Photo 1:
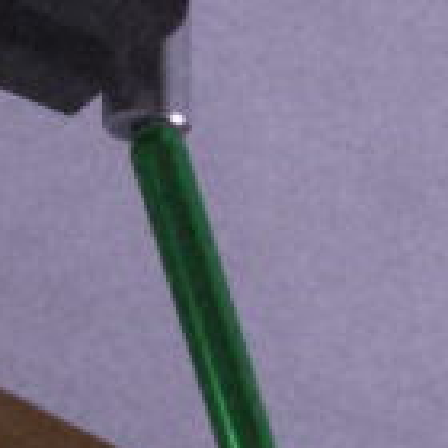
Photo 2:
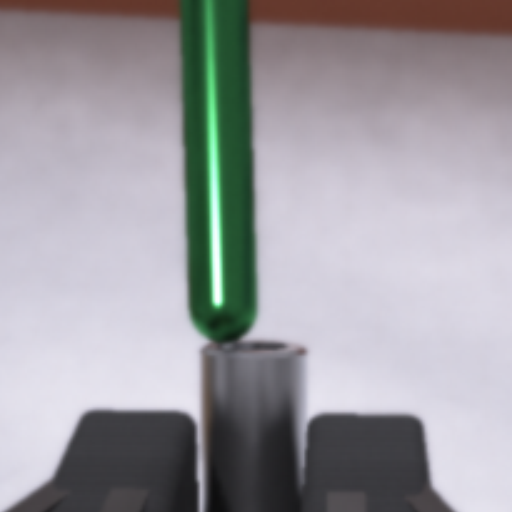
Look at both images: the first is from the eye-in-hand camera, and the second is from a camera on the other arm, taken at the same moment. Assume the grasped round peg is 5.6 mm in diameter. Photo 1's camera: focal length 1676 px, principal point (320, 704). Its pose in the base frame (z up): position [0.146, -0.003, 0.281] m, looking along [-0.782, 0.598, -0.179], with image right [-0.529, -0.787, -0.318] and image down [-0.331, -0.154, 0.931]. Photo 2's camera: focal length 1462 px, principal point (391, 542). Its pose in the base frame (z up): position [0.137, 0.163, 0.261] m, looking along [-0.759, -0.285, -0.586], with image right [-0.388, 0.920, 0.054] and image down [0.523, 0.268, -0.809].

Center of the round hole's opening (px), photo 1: (147, 130)
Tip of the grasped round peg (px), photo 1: (150, 125)
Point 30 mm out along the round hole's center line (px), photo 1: (146, 437)
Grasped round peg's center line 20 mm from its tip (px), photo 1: (211, 328)
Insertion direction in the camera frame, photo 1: [0.00, -1.00, 0.02]
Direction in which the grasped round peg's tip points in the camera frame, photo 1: [-0.29, -0.95, -0.10]
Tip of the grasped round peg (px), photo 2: (224, 342)
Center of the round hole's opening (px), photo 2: (253, 345)
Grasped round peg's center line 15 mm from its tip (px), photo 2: (218, 154)
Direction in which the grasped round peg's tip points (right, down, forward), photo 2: [0.03, 1.00, -0.05]
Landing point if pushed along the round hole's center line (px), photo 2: (224, 346)
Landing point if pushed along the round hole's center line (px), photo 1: (150, 121)

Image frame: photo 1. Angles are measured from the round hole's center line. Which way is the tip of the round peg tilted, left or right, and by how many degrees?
Left, 17 degrees

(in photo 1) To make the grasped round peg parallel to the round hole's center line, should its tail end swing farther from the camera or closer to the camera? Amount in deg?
5 degrees closer

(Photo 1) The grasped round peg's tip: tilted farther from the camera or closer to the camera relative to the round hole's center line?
Closer

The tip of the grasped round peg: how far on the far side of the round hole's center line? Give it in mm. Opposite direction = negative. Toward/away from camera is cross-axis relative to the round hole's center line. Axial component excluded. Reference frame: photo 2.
-1
